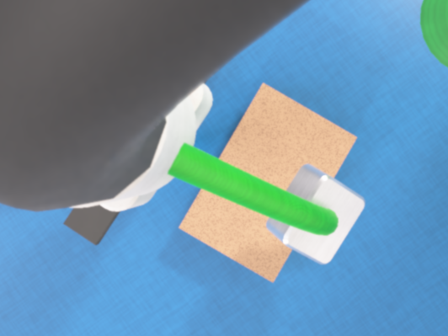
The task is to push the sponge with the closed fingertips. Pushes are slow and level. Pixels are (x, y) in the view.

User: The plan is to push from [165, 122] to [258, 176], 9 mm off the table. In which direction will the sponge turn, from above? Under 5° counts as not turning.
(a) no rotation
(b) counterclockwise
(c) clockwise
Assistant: a
